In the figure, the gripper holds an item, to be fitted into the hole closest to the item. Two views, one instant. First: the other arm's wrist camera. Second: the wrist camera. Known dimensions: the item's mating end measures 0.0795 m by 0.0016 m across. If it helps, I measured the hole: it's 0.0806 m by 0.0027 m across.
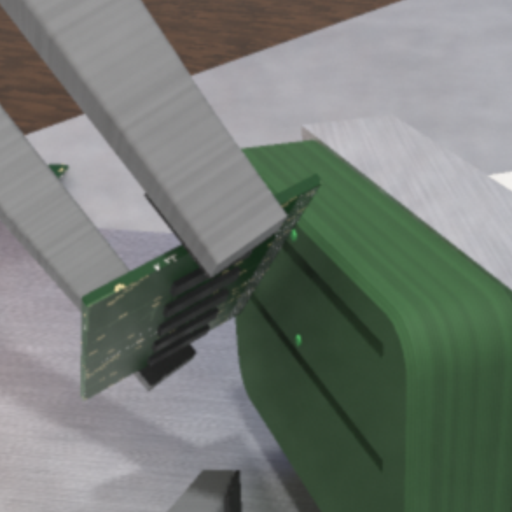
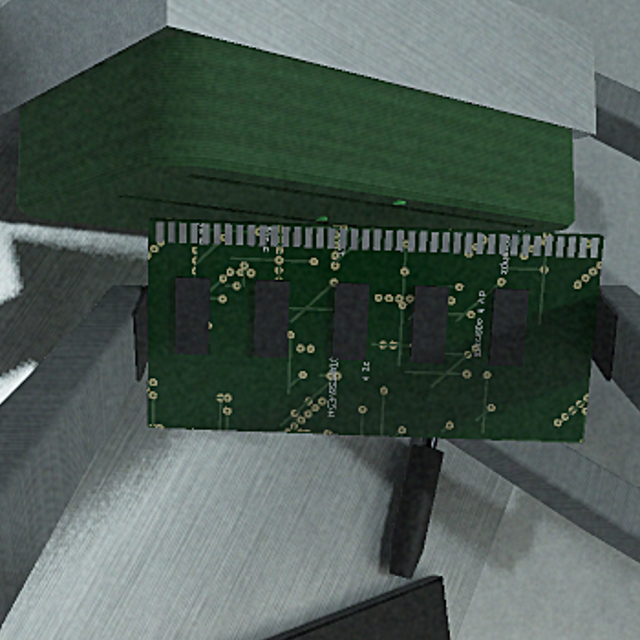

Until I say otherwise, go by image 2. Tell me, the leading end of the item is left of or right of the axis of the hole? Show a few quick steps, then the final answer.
Leading end at x=376, y=226, hole at x=382, y=205
Gap along the axis ≈ 4.0 mm
Pushed straight in, it lands at x=375, y=204
Its miss has a component of 6.5 px left
Scale that way ≈ 5.7 px/mm
Offset = 6.5 / 5.7 = 1.1 mm
=> left

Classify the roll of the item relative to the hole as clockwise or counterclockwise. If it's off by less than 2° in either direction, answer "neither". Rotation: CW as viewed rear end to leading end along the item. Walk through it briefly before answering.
Across its leading end, its midline runs from x=159, y=218 to x=592, y=234
Matched to the hole, that would run from x=191, y=244 to x=518, y=213
So it's rolled about 38° counterclockwise
=> counterclockwise

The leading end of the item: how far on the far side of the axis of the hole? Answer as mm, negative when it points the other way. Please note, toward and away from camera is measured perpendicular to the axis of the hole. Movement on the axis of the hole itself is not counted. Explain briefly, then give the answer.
Image 2: leading end at x=376, y=226, hole at x=382, y=205
Image 1: leading end at x=271, y=257, hole at x=295, y=256
Let g be the gap along the axis, d the offset away from image 2's camera, and s the offset to the right in image 2
s ≈ -1.1 mm
In image 2 it looks 3.8 mm out along the axis: 0.98 g + 0.18 d = 3.8
In image 1 it looks -0.6 mm across the axis (down is positive): 0.94 d - 0.33 s = -0.6
Solving: g = 4.1 mm, d = -1.0 mm
=> -1.0

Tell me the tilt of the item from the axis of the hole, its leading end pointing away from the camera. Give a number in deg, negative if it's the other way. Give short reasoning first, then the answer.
If it were straight, the item would be seen about 81° from end-on
It's seen about 99° from end-on
Its rear end leans 99 - 81 = 18° away from the camera, so its leading end points towards the camera
=> -18

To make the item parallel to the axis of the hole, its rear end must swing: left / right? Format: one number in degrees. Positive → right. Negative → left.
3

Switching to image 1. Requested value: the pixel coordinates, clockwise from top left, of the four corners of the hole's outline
x=233, y=183, x=381, y=342, x=381, y=358, x=234, y=195

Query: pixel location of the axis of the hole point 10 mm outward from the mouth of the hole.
x=242, y=265

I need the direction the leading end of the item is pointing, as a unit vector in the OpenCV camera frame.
[0.81, -0.51, 0.29]

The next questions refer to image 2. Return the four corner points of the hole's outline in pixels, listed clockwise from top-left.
x=186, y=177, x=196, y=174, x=533, y=226, x=522, y=227

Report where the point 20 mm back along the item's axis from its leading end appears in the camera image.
x=370, y=337

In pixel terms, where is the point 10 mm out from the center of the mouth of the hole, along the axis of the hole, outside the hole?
x=382, y=261

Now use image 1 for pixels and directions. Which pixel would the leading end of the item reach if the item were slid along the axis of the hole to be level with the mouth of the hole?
x=292, y=253
